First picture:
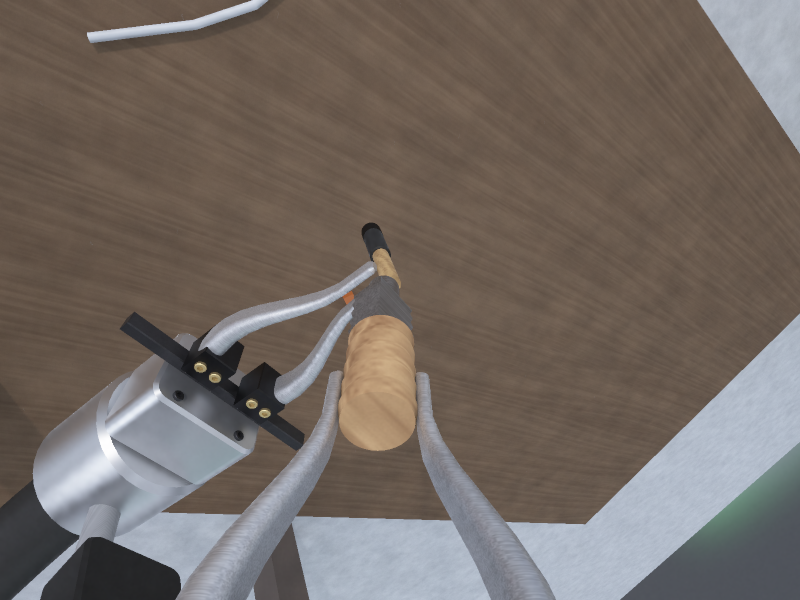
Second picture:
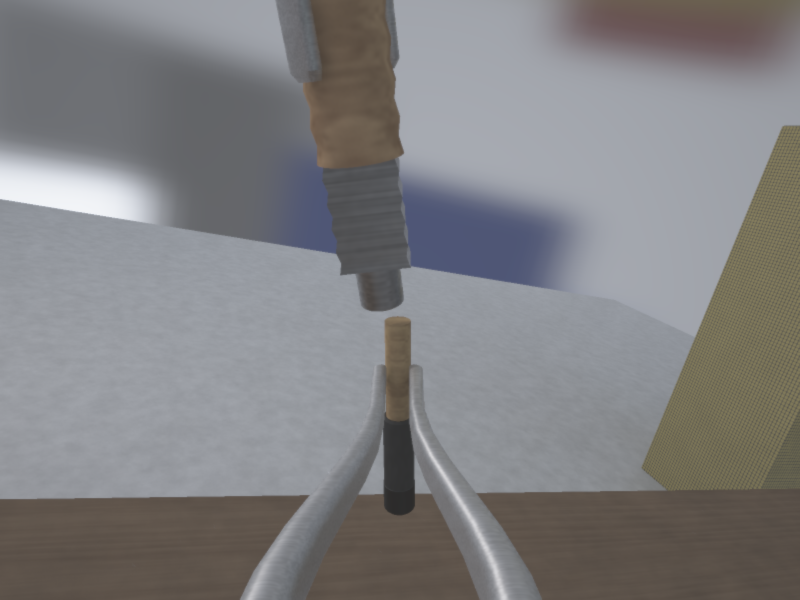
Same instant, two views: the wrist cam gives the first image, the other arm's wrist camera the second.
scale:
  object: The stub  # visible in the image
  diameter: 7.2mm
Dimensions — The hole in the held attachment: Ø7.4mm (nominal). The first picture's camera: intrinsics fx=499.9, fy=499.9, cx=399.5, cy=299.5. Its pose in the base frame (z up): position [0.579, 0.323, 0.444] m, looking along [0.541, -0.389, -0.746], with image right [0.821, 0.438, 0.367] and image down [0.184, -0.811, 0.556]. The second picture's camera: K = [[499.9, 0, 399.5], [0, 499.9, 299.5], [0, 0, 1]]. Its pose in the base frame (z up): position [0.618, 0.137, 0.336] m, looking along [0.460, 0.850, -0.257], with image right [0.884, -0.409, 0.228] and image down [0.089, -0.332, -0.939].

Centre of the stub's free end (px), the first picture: (392, 284)
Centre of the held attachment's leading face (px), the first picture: (383, 289)
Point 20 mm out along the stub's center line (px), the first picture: (401, 309)
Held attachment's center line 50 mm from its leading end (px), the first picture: (380, 367)
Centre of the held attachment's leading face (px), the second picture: (382, 301)
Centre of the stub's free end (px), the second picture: (397, 320)
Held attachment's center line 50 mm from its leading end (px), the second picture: (351, 100)
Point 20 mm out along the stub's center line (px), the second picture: (396, 248)
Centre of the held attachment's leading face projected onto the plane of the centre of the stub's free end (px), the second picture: (383, 323)
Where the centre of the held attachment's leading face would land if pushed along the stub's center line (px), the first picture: (381, 282)

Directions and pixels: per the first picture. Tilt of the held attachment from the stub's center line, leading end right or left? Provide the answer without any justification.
Right

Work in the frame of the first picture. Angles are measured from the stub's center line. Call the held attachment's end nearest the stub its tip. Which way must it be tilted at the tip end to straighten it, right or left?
left

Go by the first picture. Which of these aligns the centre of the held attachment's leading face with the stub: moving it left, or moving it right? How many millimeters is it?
Right, 3.5 mm

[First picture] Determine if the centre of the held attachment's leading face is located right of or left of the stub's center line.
Left

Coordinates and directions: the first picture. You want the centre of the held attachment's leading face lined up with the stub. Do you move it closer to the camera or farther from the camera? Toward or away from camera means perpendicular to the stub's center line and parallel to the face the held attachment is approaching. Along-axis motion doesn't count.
Farther

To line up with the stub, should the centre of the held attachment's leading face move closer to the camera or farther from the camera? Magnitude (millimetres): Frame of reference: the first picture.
Farther, 2.8 mm

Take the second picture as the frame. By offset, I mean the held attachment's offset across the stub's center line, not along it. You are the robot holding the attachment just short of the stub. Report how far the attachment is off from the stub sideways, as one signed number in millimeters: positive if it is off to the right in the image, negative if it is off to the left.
-3.9 mm

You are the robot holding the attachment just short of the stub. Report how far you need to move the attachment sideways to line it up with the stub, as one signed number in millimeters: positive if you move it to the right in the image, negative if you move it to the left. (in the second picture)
+3.9 mm
